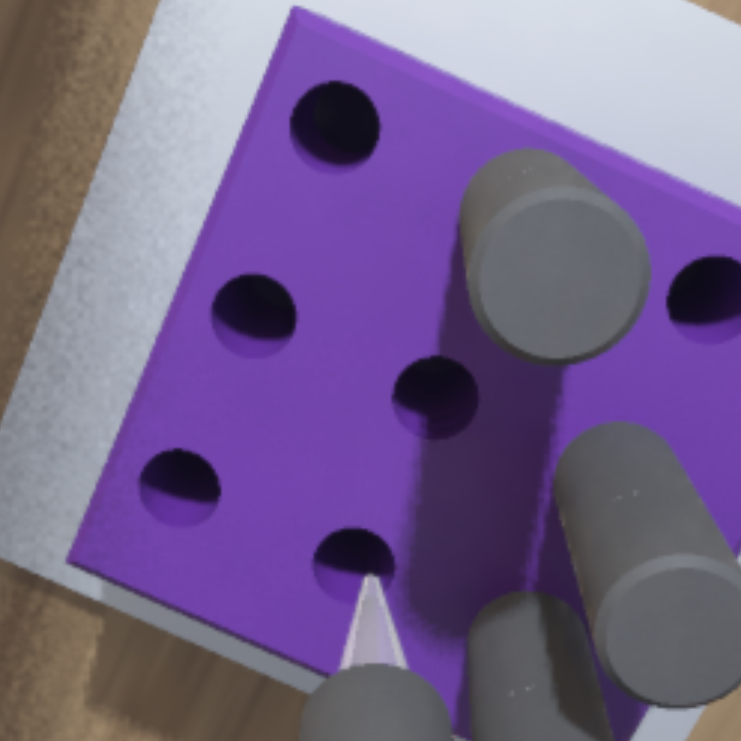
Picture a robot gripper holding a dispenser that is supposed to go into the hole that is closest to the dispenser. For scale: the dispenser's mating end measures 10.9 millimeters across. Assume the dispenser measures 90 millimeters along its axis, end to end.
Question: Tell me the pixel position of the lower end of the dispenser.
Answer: (371, 582)
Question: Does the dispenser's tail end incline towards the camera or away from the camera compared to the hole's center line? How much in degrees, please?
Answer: away, 1°
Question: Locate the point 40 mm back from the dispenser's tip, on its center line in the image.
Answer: (375, 730)
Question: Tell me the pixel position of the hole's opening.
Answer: (353, 566)
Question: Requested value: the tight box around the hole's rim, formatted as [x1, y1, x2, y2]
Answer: [312, 527, 395, 604]
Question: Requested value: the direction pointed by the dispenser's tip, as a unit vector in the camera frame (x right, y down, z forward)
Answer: [0.04, -0.32, 0.94]
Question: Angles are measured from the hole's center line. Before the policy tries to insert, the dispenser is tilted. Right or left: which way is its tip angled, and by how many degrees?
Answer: Left, 3 degrees
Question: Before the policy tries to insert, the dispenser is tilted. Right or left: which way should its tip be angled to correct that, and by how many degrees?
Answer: Right, 3 degrees
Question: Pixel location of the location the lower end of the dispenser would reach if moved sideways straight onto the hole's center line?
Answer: (352, 573)
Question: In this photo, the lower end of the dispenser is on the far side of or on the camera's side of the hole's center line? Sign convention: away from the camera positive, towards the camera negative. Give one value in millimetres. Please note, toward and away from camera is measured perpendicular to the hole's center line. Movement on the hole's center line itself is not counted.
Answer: 1
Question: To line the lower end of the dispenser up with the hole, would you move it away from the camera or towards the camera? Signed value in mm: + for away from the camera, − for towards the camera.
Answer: -1
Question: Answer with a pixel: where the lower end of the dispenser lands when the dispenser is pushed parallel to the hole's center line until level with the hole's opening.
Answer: (372, 575)
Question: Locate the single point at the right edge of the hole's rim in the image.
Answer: (394, 572)
